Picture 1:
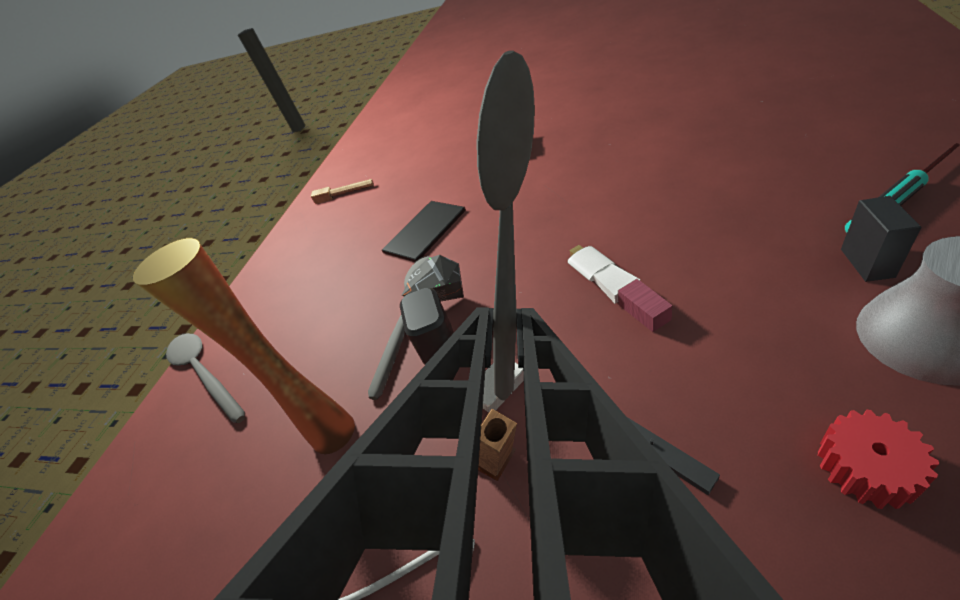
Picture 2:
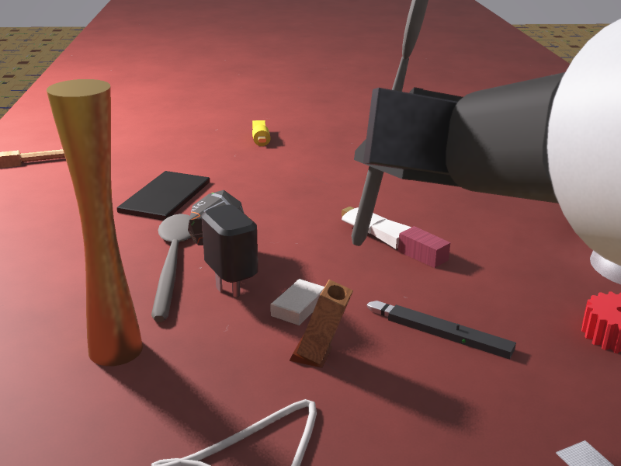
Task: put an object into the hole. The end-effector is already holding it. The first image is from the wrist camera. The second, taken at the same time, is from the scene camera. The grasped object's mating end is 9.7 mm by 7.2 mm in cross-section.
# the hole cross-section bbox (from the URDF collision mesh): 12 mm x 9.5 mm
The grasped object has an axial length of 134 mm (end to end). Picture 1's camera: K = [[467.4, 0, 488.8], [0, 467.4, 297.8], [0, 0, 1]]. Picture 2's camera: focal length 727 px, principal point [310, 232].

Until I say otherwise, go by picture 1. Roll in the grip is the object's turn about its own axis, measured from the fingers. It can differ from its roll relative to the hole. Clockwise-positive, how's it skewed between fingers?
+31°
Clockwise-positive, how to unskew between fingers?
-31°
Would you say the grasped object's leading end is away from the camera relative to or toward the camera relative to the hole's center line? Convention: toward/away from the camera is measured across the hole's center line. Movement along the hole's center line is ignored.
away
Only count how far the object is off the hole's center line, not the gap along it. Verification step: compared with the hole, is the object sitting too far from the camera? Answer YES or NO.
YES
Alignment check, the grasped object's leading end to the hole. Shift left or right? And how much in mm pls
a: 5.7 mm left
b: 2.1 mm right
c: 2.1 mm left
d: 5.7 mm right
c
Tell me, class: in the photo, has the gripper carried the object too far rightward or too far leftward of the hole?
It has carried it too far rightward.
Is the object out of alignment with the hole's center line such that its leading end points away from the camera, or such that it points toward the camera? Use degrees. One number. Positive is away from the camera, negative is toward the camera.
-12
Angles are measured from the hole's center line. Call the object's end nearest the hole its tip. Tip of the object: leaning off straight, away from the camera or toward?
Toward
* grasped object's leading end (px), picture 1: [503, 394]
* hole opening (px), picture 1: [495, 429]
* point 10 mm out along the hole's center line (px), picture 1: [496, 422]
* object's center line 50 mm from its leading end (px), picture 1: [505, 310]
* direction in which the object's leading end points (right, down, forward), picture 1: [0.01, 0.74, 0.67]
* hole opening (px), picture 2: [337, 292]
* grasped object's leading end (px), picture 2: [357, 243]
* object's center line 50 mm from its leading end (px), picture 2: [382, 147]
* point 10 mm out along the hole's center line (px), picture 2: [343, 277]
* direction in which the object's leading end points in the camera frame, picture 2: [-0.21, 0.91, 0.36]
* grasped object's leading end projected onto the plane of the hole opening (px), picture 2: [339, 286]
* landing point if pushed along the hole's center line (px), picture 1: [501, 418]
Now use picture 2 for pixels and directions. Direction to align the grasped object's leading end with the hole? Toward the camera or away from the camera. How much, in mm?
toward, 6.0 mm
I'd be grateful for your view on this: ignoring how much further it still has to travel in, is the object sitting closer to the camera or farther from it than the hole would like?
farther
